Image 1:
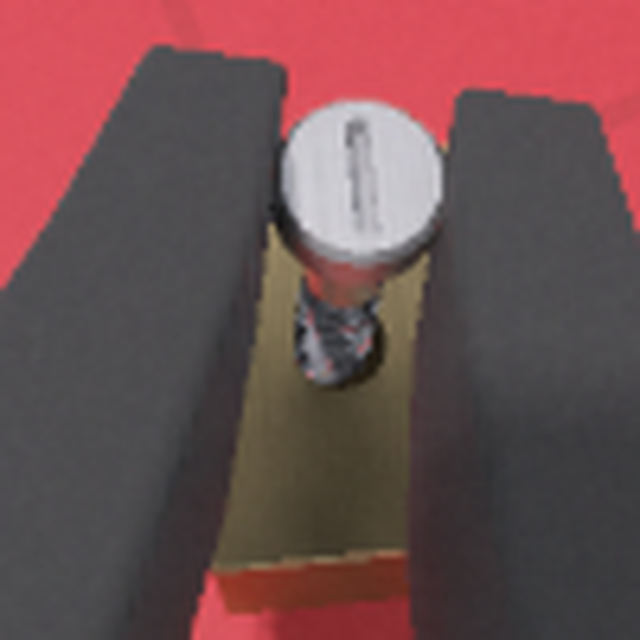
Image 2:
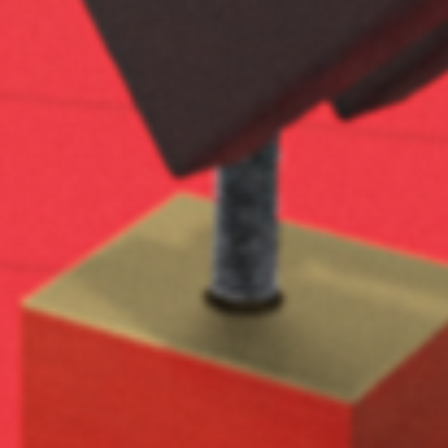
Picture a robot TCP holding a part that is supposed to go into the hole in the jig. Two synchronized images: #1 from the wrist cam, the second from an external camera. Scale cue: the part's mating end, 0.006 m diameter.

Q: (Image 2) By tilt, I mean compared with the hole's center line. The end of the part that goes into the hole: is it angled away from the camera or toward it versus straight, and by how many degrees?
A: Toward the camera, 5°
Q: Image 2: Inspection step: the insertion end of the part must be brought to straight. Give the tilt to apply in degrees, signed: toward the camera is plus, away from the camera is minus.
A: -5°
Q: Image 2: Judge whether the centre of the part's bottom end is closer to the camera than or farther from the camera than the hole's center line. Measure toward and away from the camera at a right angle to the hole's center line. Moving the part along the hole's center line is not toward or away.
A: closer
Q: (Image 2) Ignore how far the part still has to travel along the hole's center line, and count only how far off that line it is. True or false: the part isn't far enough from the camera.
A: True
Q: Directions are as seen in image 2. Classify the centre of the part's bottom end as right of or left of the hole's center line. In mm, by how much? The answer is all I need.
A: 0.1 mm right
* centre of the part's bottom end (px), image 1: (329, 347)
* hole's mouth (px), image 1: (341, 343)
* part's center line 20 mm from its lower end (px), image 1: (346, 257)
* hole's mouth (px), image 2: (243, 297)
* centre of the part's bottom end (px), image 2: (244, 288)
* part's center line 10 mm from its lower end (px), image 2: (247, 180)
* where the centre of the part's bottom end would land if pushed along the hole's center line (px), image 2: (244, 303)
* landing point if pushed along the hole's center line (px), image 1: (329, 352)
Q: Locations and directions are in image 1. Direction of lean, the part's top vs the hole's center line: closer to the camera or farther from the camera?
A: farther
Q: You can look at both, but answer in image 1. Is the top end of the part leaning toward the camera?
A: No
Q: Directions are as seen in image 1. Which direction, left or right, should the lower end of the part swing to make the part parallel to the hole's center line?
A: right
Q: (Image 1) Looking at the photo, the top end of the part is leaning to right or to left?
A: right
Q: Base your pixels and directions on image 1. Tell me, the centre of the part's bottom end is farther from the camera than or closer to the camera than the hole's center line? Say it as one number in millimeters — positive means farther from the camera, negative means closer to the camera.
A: -0.7
